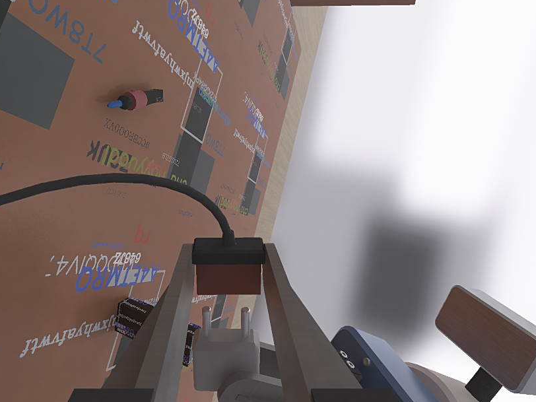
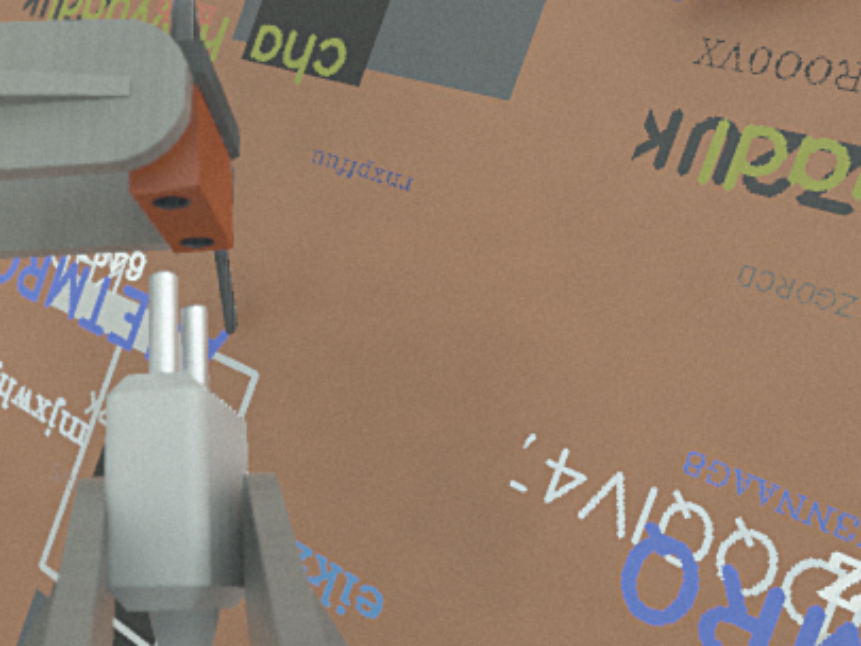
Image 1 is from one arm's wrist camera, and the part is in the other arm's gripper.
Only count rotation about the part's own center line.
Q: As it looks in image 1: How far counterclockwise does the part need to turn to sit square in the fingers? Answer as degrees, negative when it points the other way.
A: 15
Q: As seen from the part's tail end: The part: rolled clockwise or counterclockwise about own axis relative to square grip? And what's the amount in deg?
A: 15° counterclockwise
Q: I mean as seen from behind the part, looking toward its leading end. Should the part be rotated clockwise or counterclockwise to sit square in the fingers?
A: Clockwise
